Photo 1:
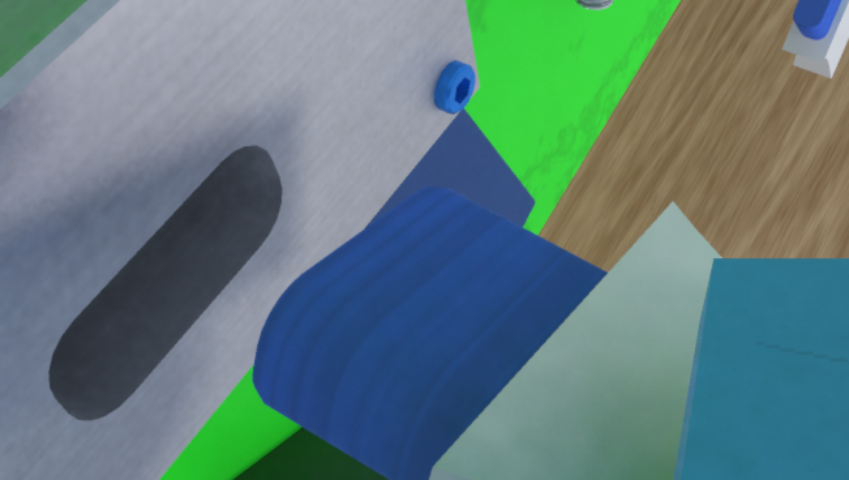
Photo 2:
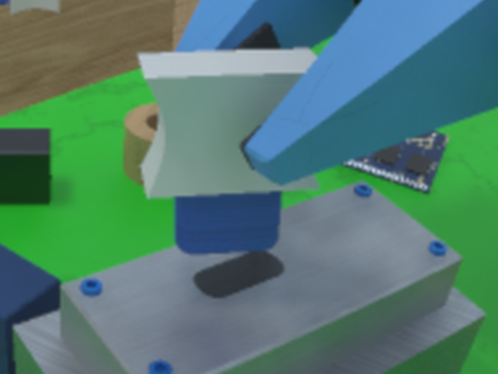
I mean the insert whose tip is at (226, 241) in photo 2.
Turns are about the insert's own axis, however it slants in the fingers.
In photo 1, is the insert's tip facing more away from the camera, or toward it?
away

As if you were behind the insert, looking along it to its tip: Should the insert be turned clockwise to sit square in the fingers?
no

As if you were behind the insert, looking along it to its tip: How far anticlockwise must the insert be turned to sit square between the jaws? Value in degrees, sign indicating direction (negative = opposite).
27

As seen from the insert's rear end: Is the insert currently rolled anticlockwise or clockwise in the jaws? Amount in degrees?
clockwise, 27°

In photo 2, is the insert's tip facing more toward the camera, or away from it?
away
